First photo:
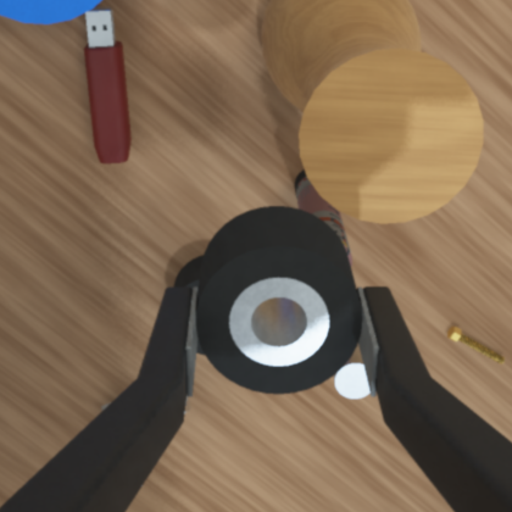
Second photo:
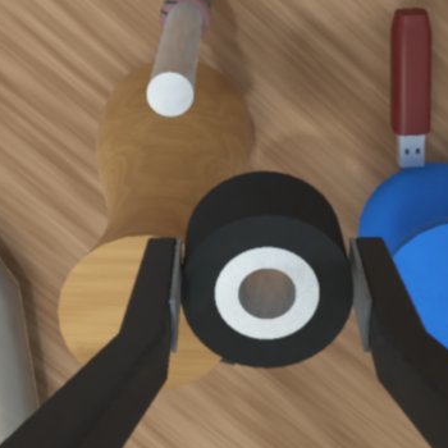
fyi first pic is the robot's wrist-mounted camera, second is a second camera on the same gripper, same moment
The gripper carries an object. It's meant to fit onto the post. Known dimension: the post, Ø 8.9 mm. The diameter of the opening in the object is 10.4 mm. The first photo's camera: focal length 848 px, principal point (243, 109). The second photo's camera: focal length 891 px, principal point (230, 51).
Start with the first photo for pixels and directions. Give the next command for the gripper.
Move the object 13 mm to the right and 31 mm further from the camera. Then slide it straight on.
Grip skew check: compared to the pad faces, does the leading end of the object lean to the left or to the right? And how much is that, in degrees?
0°
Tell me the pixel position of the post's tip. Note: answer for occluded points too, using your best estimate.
(355, 381)
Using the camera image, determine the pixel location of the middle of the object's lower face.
(275, 273)
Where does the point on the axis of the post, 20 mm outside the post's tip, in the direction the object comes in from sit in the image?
(367, 441)
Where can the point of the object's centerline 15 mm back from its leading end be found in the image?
(278, 310)
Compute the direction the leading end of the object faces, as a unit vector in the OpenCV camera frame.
[0.00, -0.29, 0.96]
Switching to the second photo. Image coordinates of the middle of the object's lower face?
(263, 240)
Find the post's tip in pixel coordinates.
(170, 94)
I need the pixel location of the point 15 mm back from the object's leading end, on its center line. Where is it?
(266, 281)
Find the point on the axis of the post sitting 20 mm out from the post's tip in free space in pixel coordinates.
(162, 133)
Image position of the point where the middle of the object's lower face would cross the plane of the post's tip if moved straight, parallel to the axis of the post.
(262, 229)
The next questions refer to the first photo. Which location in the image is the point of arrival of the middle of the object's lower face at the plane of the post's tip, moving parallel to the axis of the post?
(274, 262)
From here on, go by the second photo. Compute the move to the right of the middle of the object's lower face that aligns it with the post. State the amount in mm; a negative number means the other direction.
-19
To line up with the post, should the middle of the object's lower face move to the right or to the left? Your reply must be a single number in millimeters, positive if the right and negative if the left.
-19
